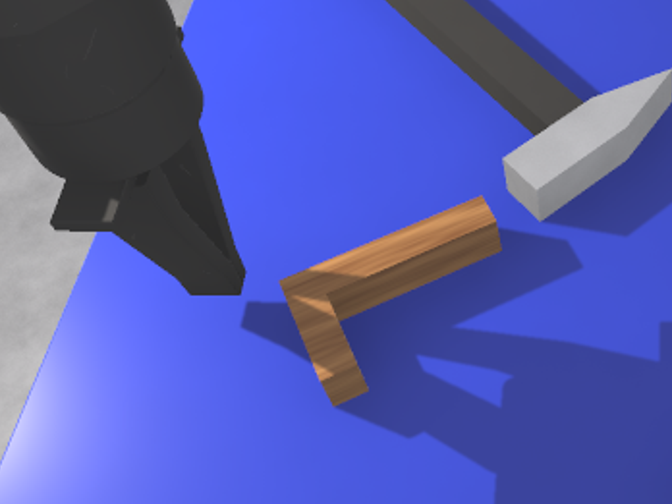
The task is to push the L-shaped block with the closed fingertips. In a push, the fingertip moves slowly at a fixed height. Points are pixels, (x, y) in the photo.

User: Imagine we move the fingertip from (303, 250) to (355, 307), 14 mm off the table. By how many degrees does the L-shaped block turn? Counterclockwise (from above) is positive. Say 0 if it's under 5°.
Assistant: 28
